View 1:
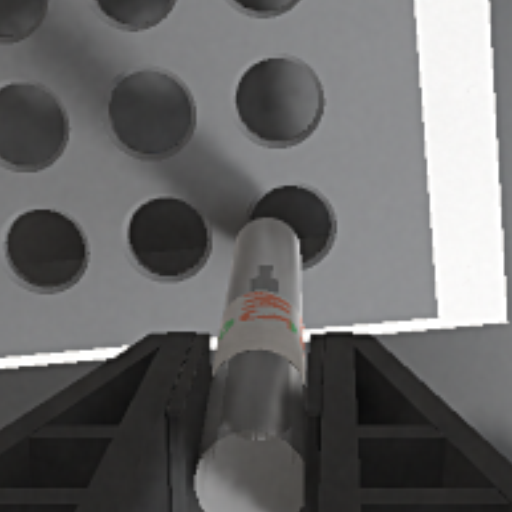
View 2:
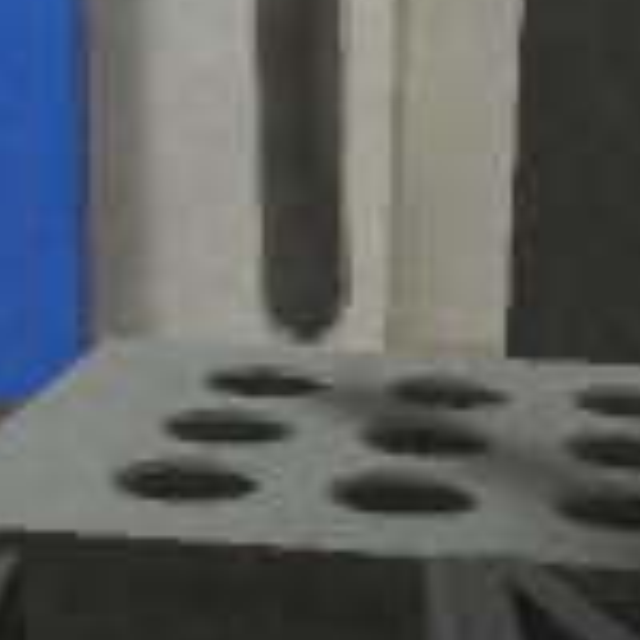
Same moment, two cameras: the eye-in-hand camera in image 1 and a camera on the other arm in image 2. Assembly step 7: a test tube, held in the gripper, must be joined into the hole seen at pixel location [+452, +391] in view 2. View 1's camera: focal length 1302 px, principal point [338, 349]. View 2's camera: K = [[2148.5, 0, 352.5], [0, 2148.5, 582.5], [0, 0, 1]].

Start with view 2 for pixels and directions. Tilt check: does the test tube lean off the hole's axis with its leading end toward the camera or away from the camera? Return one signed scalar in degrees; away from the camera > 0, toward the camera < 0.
-1
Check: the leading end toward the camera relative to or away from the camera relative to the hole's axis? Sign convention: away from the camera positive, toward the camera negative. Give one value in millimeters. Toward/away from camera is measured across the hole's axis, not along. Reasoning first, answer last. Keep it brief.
View 2: leading end at [304, 344], hole at [452, 391]
View 1: leading end at [267, 243], hole at [166, 238]
Let g be the gap along the axis, d the offset away from view 2's camera, and s the offset to the right in view 2
s ≈ -14.1 mm
In view 2 it looks 3.9 mm out along the axis: 0.97 g + 0.23 d + 0.01 s = 3.9
In view 1 it looks 12.4 mm across the axis (right is positive): 0.68 d - 0.74 s = 12.4
Solving: g = 3.5 mm, d = 2.9 mm
=> +2.9
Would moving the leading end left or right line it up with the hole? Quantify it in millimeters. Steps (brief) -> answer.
Leading end at [304, 344], hole at [452, 391]
Gap along the axis ≈ 3.4 mm
Pushed straight in, it lands at [304, 380]
Its miss has a component of 148.3 px left
Scale that way ≈ 10.54 px/mm
Offset = 148.3 / 10.54 = 14.1 mm
=> Right, 14.1 mm
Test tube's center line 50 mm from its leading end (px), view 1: [259, 358]
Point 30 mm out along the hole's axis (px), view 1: [134, 296]
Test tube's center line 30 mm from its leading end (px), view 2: [298, 19]
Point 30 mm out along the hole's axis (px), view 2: [464, 65]
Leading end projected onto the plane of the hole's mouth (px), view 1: [268, 237]
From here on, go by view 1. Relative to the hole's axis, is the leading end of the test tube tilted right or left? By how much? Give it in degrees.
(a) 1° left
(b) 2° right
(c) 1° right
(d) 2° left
d
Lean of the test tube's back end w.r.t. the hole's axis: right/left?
Right
